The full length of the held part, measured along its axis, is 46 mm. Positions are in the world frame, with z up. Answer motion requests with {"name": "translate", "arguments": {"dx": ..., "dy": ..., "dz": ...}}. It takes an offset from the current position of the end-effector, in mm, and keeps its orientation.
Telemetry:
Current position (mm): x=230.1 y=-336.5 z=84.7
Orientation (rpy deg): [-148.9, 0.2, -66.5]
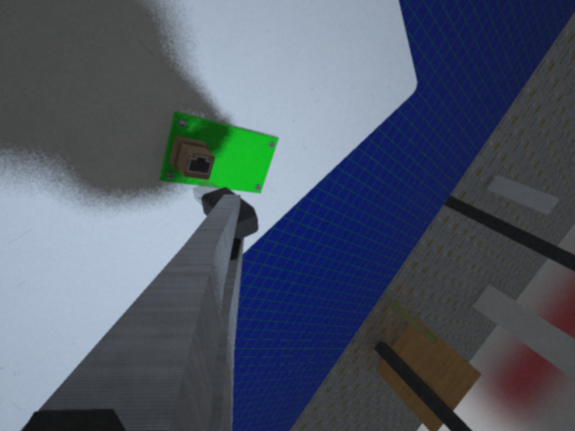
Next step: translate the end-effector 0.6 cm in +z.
{"name": "translate", "arguments": {"dx": 0.0, "dy": 0.0, "dz": 6.0}}
